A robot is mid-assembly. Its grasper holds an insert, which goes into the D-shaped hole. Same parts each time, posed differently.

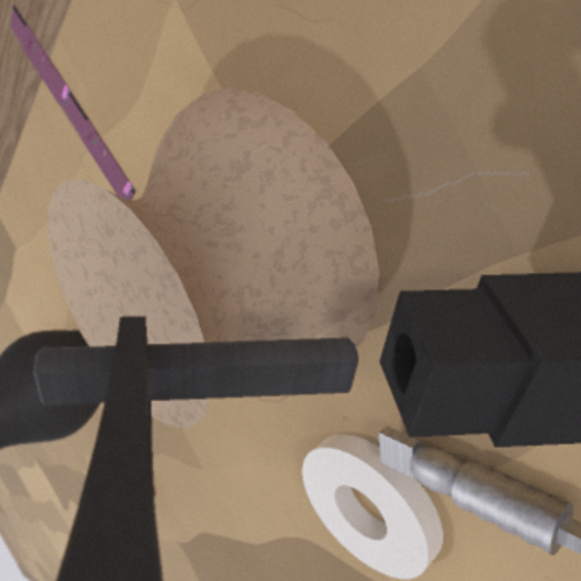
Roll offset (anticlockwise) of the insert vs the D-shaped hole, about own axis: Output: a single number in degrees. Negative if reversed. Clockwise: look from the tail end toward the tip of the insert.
0

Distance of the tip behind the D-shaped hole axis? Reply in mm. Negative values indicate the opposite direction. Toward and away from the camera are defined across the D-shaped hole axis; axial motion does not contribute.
0.0
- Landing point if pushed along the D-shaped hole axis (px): (403, 363)
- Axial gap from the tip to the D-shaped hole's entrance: 10.7 mm

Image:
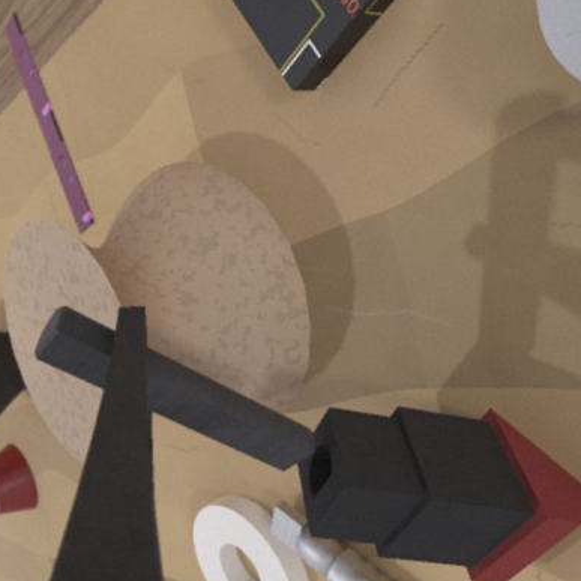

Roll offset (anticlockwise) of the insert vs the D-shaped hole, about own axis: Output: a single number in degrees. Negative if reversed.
-4

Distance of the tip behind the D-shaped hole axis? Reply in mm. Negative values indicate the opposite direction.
-3.1
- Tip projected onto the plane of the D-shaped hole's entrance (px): (326, 455)
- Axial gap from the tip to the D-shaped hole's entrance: 6.7 mm

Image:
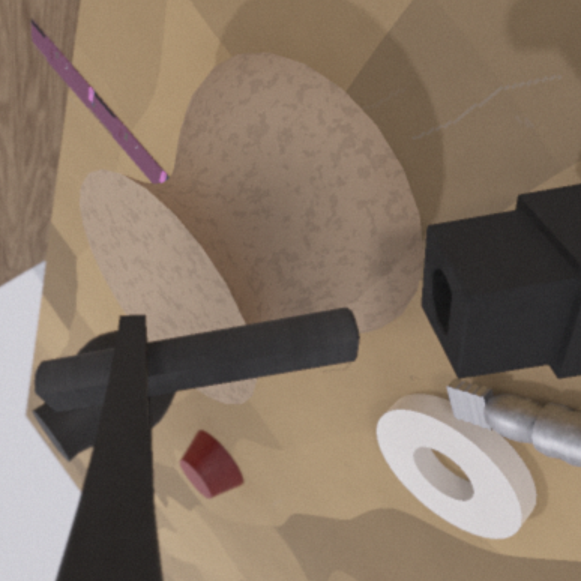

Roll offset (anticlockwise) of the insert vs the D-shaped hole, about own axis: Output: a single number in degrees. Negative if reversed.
-18

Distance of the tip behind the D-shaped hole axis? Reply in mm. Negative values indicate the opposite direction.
0.4
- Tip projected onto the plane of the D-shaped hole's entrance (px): (444, 320)
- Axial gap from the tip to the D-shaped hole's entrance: 17.0 mm

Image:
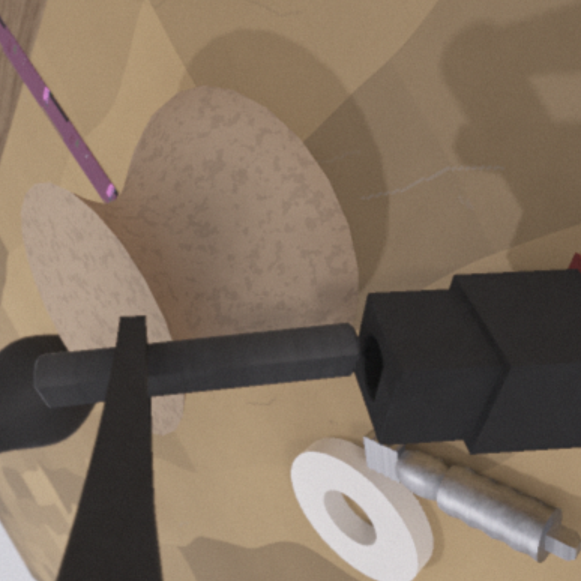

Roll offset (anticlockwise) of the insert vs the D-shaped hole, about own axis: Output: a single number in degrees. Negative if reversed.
-16

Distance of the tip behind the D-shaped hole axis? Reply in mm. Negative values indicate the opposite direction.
1.6
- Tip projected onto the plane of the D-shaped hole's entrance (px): (368, 349)
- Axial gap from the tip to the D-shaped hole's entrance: 2.8 mm

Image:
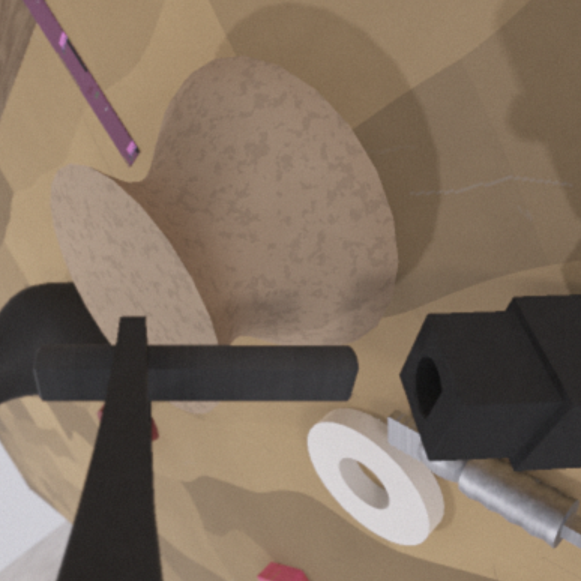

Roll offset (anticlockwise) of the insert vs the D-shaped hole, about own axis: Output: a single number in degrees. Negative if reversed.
8

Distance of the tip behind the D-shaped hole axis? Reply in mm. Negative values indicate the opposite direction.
2.3
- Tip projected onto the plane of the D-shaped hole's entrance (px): (420, 371)
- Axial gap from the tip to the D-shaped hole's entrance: 14.1 mm

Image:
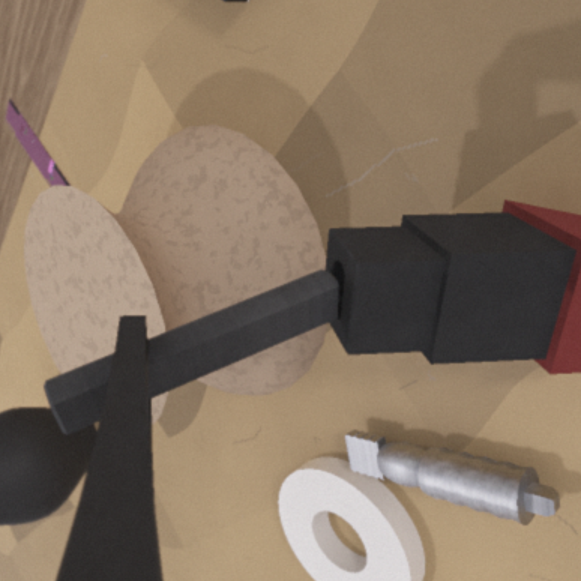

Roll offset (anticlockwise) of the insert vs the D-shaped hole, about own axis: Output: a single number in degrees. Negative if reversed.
-15

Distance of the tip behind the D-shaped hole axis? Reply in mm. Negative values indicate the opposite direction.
-1.8
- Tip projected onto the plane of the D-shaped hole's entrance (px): (339, 292)
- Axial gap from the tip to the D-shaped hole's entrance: 1.6 mm

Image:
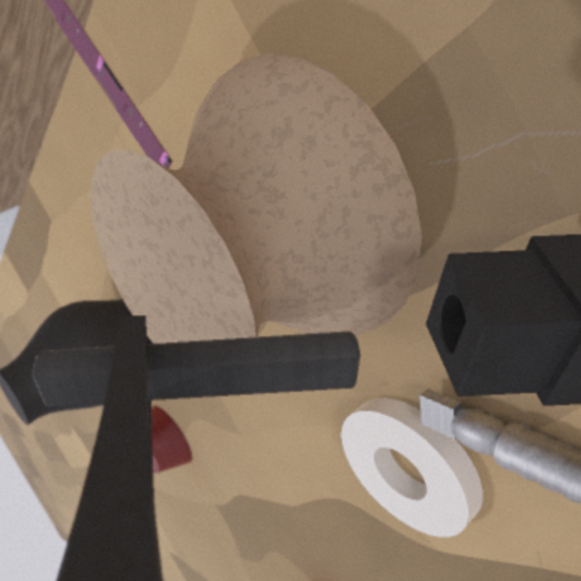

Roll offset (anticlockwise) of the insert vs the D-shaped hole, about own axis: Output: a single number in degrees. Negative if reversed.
0

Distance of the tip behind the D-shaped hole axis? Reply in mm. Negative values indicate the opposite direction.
-6.2
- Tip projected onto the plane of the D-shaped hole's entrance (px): (467, 354)
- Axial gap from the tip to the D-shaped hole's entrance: 22.1 mm

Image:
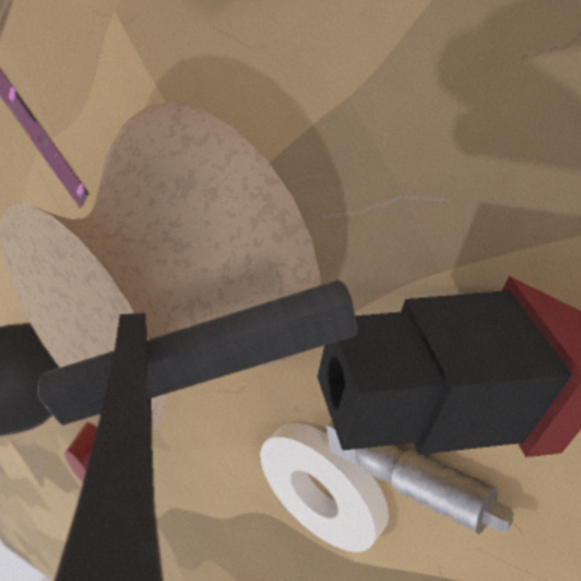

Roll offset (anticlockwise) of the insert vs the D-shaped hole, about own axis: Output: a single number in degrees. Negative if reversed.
4

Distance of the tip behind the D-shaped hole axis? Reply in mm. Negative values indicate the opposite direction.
-20.1
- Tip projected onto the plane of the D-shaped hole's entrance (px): (359, 306)
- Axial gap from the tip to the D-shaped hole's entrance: 1.7 mm
